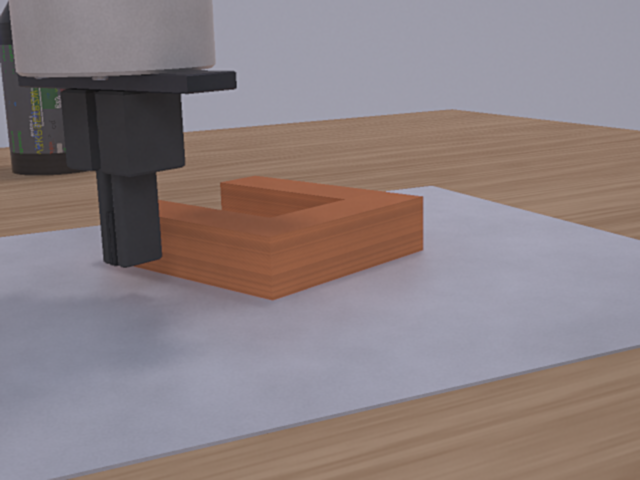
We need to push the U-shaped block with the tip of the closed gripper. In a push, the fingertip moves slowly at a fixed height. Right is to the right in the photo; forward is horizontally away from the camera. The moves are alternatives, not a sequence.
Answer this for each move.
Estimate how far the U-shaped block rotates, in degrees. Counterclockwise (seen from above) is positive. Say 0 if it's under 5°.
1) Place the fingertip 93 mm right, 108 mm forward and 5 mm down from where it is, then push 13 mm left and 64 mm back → -24
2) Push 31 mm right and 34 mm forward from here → 0
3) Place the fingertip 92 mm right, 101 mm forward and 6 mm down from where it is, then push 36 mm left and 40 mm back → 0
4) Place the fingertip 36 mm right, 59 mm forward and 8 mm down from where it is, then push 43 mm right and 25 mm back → 0
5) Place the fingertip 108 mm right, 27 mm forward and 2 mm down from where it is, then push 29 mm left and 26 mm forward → 9
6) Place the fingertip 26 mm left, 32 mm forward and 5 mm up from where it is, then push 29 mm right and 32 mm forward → -18
